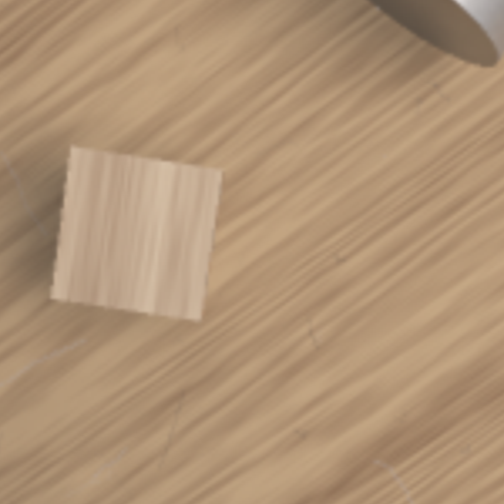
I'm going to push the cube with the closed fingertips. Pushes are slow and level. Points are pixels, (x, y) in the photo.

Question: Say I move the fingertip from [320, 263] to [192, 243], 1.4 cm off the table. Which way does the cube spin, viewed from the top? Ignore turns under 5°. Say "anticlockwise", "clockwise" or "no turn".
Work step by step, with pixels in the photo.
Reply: In the photo, it goes mostly left.
The center of mass is at [141, 235].
The push's line passes through the center of mass.
Pushing left, through the center of mass, slides it with almost no turn.
Answer: no turn
